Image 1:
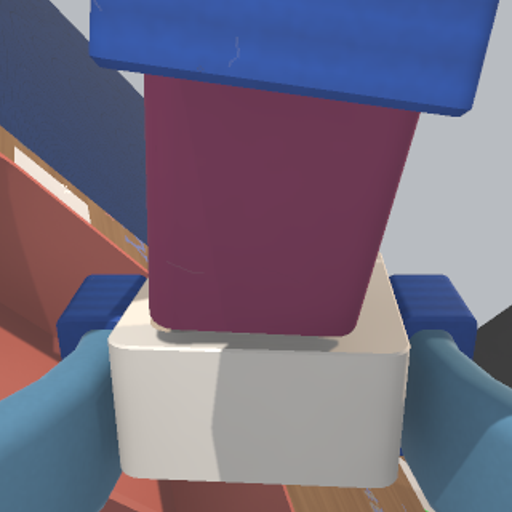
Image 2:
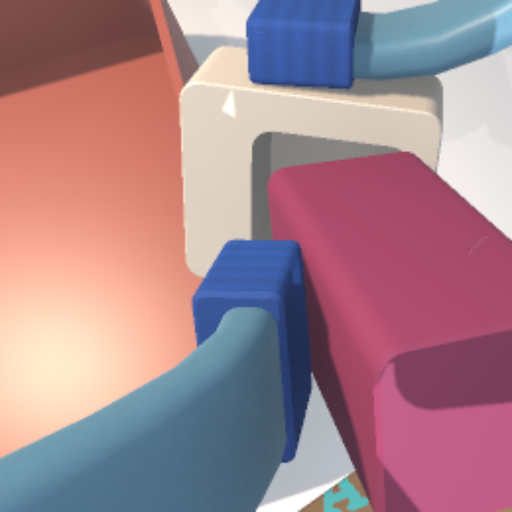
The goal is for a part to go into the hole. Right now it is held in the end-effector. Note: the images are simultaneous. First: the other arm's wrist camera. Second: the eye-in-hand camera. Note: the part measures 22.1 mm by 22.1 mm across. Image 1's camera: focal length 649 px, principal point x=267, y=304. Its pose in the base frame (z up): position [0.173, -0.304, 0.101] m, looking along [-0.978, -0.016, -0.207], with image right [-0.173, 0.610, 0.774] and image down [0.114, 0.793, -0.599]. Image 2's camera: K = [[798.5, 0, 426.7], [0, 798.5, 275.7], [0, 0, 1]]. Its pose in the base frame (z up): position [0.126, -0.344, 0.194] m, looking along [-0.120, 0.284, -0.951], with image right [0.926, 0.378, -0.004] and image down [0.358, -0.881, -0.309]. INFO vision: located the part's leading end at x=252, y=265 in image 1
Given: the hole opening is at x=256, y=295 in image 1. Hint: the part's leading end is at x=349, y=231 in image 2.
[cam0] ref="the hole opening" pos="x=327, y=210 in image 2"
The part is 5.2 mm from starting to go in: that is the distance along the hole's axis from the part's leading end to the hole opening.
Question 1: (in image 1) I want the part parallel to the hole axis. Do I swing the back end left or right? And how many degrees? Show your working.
Tip at x=252, y=265
20 mm back along its center line: x=272, y=106
If it were straight, that would be at x=251, y=83
The difference has a component of 20.4 px right
At about 10.1 px/mm, that's 20.4 / 10.1 = 2.0 mm
Its back end leans asin(2.0 / 20) = 6° that way, so its tip points left
Final answer: 6 degrees left
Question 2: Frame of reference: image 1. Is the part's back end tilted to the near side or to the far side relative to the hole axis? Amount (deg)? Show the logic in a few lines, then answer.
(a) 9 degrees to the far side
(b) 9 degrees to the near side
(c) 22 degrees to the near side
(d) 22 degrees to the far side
If it were straight, the part would be seen about 71° from end-on
It's seen about 49° from end-on
Its back end leans 71 - 49 = 22° to the near side, so its tip points to the far side
Final answer: c
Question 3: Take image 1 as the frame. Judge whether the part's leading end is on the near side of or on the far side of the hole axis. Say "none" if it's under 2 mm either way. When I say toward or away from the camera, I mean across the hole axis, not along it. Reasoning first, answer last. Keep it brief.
Image 1: tip at x=252, y=265, hole at x=256, y=295
Image 2: tip at x=349, y=231, hole at x=327, y=210
Let g be the gap along the axis, d the offset away from image 1's camera, and s the offset to the right in image 1
s ≈ -0.5 mm
In image 1 it looks 3.4 mm out along the axis: 0.93 g + 0.37 d = 3.4
In image 2 it looks 3.7 mm across the axis (right is positive): -0.97 d - 0.25 s = 3.7
Solving: g = 5.1 mm, d = -3.7 mm
Final answer: near side
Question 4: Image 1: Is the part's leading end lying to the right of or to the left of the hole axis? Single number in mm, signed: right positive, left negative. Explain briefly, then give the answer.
Tip at x=252, y=265, hole at x=256, y=295
Gap along the axis ≈ 5.2 mm
Pushed straight in, it lands at x=252, y=306
Its miss has a component of 4.1 px left
Scale that way ≈ 8.23 px/mm
Offset = 4.1 / 8.23 = 0.5 mm
Final answer: -0.5
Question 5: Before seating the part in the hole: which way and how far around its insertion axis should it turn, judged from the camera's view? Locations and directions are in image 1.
clockwise 7°
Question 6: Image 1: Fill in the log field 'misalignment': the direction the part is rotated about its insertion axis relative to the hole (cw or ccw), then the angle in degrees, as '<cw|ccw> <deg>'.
ccw 7
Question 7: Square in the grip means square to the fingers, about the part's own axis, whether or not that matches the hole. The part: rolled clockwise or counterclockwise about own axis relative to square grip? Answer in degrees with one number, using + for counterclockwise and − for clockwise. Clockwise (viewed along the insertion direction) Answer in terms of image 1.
1
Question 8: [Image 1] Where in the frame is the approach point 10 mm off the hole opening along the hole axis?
x=256, y=216
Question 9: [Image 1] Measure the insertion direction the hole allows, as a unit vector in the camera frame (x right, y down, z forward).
[0.00, 0.92, 0.39]
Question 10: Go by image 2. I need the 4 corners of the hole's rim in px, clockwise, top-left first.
x=251, y=128, x=413, y=149, x=395, y=282, x=250, y=265
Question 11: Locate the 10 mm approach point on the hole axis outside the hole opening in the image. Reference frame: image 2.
x=318, y=244
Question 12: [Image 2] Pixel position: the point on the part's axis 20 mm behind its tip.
x=393, y=294
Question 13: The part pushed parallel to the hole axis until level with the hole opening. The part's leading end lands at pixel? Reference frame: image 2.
x=352, y=214
